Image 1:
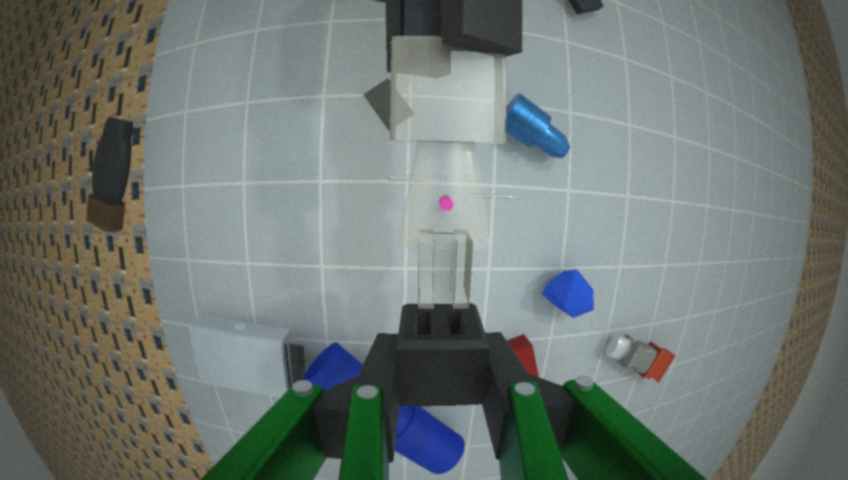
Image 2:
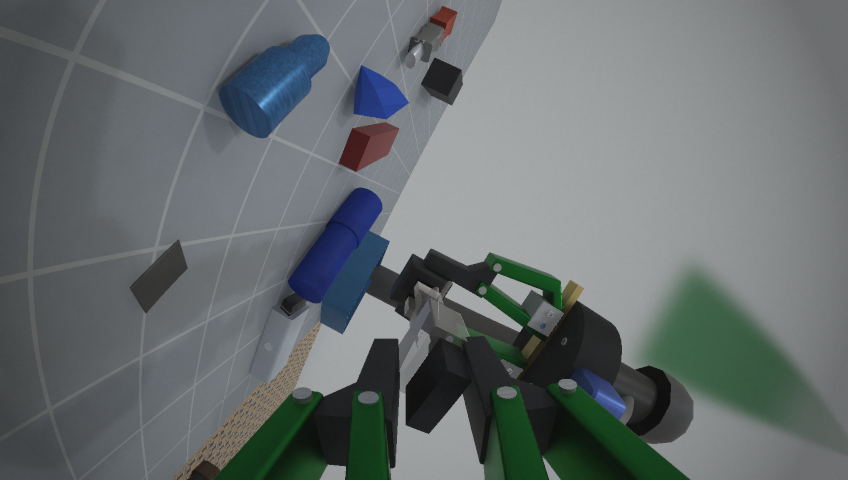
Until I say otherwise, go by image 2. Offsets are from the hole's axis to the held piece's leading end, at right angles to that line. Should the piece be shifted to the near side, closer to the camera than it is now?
No
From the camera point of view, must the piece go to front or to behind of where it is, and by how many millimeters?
To behind, 0.8 mm
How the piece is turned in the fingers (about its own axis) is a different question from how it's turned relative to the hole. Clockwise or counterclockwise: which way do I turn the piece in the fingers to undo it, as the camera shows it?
counterclockwise
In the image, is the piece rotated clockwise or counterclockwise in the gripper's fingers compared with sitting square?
clockwise
